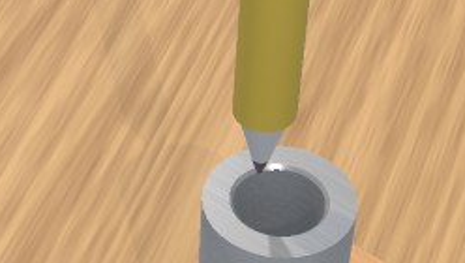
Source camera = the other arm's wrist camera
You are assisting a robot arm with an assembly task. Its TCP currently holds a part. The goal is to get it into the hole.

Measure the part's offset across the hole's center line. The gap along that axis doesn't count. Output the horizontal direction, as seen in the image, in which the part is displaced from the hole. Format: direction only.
left

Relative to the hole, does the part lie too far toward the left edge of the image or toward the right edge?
It lies too far toward the left edge.

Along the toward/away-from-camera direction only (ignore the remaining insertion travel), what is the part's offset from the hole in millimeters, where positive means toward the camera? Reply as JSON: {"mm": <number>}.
{"mm": -1}
